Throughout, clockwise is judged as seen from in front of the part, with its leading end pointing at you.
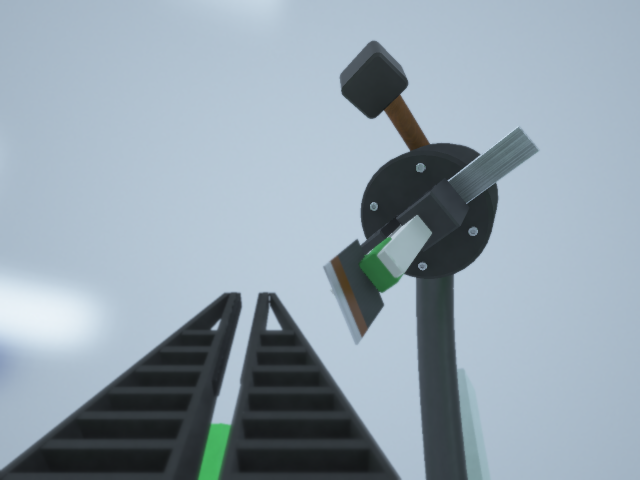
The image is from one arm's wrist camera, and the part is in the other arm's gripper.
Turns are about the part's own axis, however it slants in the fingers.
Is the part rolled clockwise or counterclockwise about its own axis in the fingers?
clockwise
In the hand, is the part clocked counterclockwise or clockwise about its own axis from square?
clockwise
